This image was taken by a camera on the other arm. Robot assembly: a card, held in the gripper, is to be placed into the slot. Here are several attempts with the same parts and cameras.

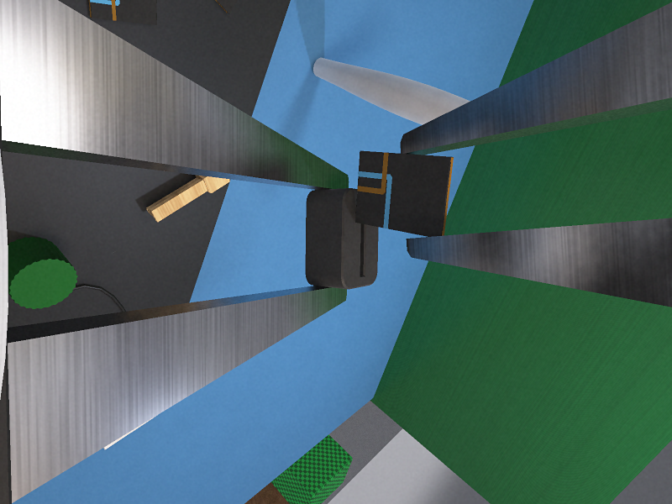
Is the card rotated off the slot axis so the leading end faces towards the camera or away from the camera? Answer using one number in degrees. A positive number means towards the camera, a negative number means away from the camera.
-3.2
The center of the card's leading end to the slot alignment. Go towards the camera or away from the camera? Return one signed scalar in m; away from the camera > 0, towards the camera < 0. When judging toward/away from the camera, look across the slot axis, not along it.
0.0060
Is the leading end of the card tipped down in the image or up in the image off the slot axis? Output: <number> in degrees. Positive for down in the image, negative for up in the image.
-8.9
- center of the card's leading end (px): [358, 187]
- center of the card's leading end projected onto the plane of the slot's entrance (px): [354, 187]
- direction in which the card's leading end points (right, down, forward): [-0.78, -0.20, 0.60]
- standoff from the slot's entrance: 0.0019 m

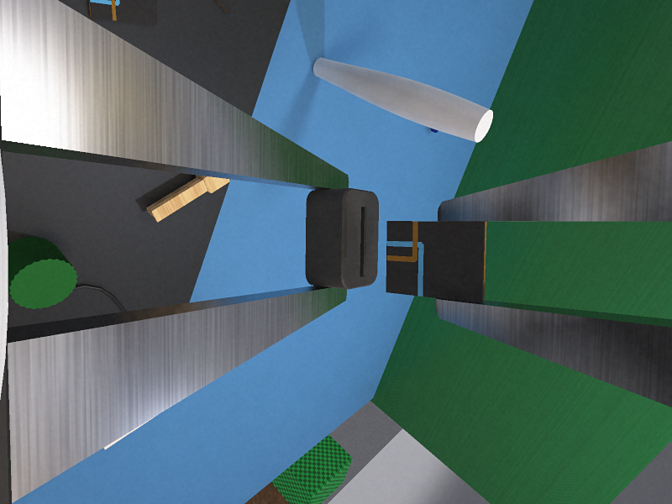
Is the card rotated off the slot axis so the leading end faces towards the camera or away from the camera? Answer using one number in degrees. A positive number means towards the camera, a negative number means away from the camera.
0.0
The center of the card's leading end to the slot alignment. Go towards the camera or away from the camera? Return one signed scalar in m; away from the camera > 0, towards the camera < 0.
0.0022
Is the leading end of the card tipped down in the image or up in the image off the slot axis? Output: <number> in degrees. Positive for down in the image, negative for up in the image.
0.0
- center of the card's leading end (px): [387, 256]
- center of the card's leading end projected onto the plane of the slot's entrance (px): [359, 255]
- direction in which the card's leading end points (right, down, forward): [-0.82, -0.04, 0.57]
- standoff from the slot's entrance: 0.0112 m

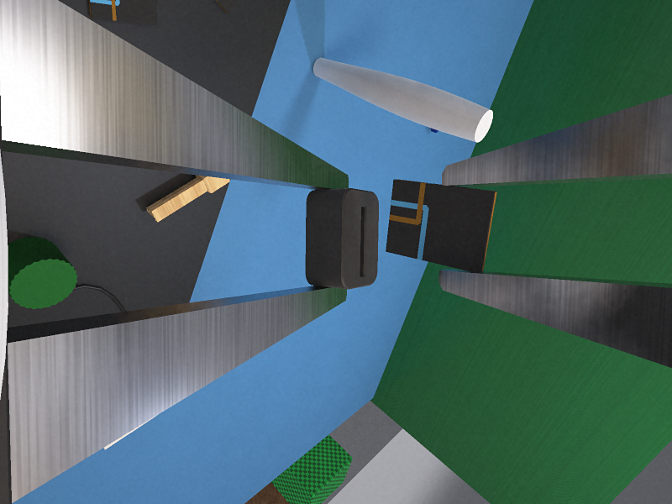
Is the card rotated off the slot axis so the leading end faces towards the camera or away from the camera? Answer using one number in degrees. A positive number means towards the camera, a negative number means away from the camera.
0.1
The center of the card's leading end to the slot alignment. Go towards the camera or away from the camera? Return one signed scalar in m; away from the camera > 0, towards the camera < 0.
0.0045
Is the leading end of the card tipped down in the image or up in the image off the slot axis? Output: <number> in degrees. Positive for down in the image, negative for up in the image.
-9.4
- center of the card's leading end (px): [390, 215]
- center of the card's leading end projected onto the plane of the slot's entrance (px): [357, 216]
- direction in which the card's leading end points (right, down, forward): [-0.81, -0.21, 0.56]
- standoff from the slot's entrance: 0.0131 m

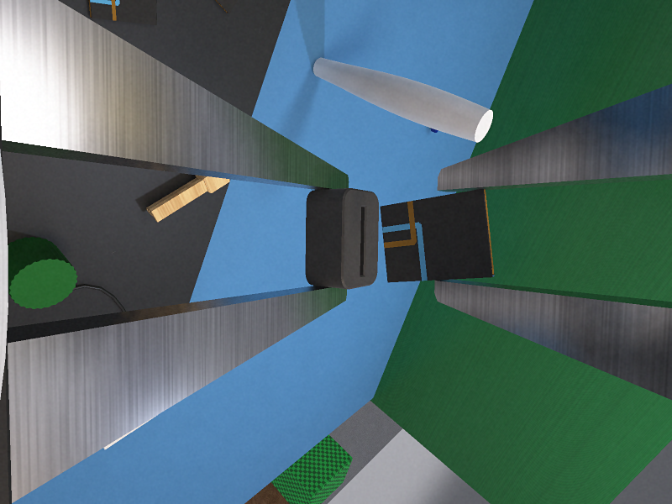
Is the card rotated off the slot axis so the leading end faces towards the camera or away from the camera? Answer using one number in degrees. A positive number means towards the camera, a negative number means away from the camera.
-0.4
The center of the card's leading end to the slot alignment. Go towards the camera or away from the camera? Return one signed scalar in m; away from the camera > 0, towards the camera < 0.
0.0110
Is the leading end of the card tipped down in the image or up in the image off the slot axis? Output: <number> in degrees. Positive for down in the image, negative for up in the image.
7.5
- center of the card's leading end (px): [385, 244]
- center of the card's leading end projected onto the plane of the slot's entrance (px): [346, 242]
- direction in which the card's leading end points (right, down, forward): [-0.81, 0.09, 0.58]
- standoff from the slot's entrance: 0.0147 m

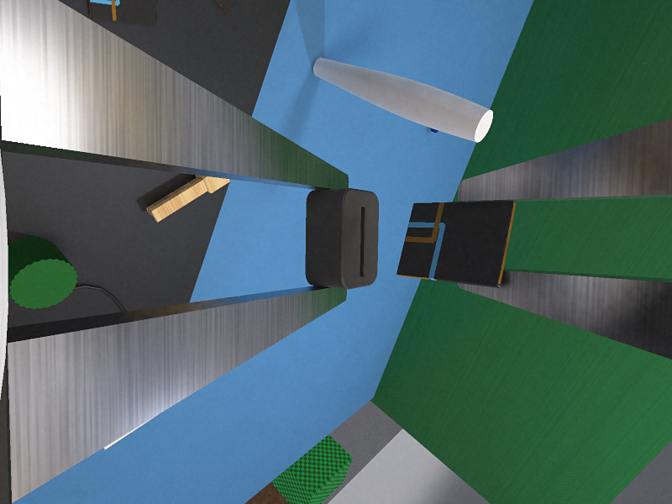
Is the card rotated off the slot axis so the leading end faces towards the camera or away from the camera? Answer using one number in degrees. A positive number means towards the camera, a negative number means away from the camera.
-8.9
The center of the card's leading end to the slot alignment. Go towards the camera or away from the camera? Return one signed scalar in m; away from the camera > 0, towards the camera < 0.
0.0054
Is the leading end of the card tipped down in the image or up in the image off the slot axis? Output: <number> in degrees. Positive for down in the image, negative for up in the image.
-0.9
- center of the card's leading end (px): [406, 239]
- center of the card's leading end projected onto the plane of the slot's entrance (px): [355, 237]
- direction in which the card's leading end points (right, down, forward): [-0.72, -0.06, 0.69]
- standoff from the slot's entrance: 0.0194 m

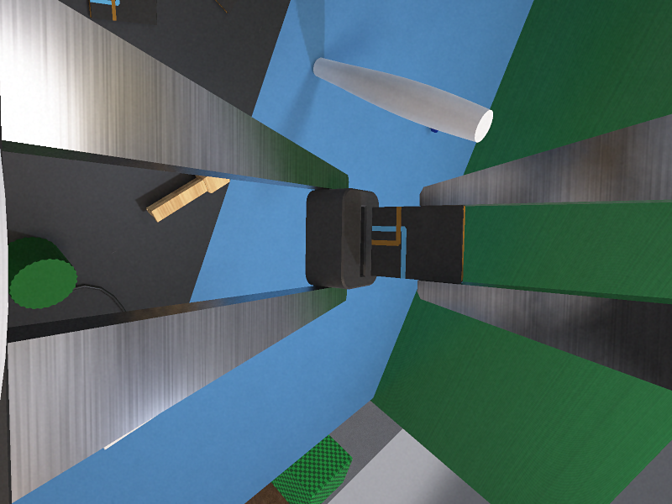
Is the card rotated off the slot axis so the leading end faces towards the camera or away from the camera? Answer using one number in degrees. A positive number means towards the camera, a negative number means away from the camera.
0.0
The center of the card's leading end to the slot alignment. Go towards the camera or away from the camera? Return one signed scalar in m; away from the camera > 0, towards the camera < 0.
0.0000
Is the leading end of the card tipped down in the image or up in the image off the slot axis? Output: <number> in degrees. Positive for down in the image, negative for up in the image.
0.0
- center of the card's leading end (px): [372, 241]
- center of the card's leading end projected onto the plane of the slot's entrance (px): [363, 241]
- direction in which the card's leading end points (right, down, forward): [-0.82, -0.04, 0.57]
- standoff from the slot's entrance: 0.0039 m

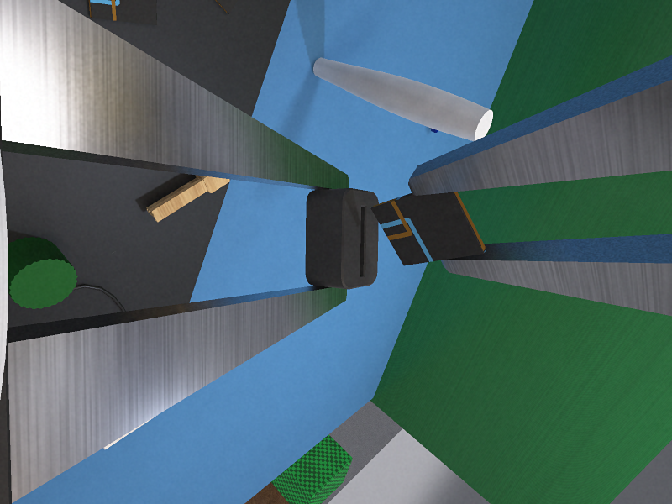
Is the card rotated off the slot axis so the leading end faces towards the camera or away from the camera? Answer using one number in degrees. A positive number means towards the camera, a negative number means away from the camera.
-16.3
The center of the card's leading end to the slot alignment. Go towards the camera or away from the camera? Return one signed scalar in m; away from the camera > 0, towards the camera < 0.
-0.0017
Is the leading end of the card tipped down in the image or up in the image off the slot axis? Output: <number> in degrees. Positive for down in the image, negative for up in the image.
10.6
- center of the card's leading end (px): [388, 236]
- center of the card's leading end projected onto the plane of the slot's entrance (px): [366, 235]
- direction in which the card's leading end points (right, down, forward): [-0.62, 0.14, 0.77]
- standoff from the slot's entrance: 0.0092 m

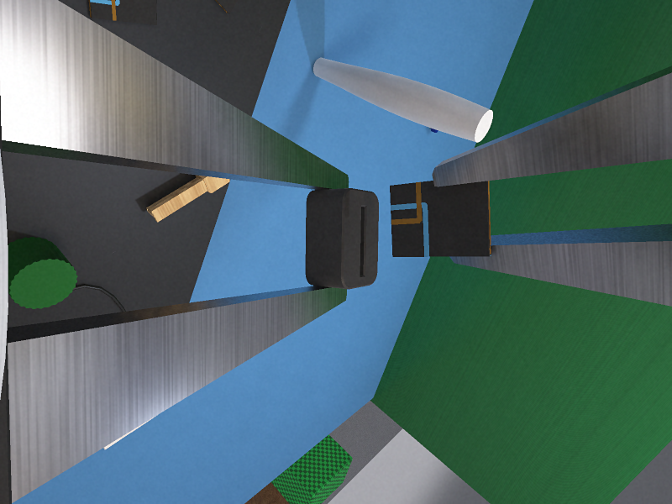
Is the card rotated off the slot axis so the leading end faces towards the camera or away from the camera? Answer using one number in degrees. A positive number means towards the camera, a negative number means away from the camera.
-0.6
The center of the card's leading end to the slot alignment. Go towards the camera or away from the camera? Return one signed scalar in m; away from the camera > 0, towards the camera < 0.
0.0007
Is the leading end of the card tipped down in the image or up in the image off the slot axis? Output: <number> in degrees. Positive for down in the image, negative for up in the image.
3.0
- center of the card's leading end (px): [392, 221]
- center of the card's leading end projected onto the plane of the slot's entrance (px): [362, 221]
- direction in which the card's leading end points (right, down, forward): [-0.81, 0.01, 0.58]
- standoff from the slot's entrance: 0.0117 m
